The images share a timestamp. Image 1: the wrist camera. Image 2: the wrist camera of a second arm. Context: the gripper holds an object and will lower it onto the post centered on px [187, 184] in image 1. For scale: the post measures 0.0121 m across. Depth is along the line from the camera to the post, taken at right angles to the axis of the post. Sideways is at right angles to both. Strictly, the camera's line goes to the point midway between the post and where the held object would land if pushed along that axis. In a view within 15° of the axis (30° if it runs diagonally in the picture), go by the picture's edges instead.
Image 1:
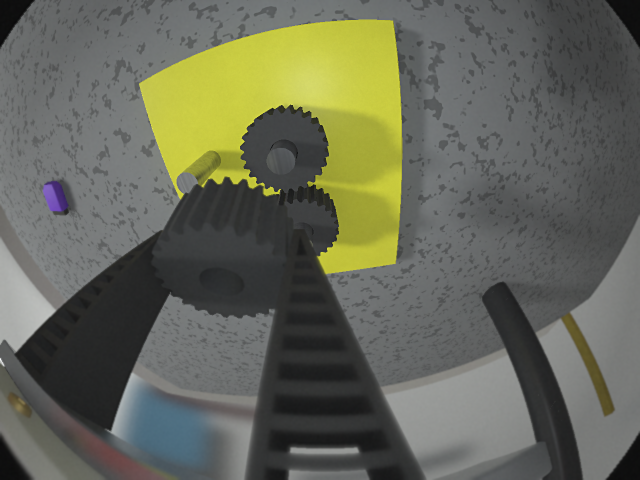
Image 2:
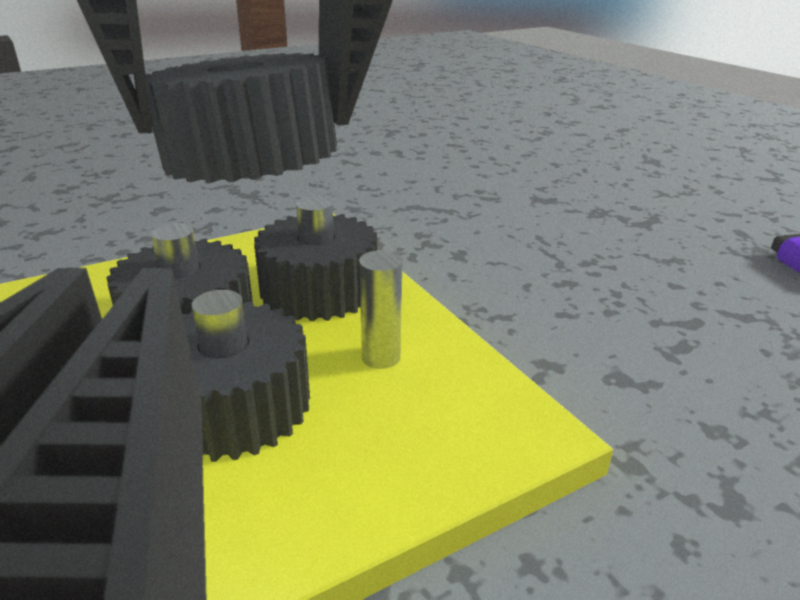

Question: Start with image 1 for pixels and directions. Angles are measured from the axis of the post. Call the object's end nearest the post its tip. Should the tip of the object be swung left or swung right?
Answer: It should be swung right.
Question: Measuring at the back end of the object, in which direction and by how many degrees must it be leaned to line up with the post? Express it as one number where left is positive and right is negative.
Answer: +6°
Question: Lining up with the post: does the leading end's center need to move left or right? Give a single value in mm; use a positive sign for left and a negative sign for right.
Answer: 26.5
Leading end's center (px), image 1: [232, 232]
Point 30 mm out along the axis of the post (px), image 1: [155, 219]
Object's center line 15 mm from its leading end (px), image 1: [224, 266]
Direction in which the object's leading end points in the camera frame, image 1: [-0.11, -0.68, 0.72]
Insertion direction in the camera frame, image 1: [-0.04, -0.62, 0.79]
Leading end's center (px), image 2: [252, 156]
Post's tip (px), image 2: [381, 260]
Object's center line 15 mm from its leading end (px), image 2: [240, 93]
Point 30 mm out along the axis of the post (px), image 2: [381, 156]
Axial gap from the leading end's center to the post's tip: 31.7 mm
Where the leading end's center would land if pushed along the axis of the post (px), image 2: [264, 268]
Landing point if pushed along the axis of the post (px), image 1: [251, 190]
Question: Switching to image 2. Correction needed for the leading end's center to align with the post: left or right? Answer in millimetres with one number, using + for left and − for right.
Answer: -32.2
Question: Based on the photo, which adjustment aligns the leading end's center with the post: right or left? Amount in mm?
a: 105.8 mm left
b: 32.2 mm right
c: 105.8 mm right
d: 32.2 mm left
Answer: b
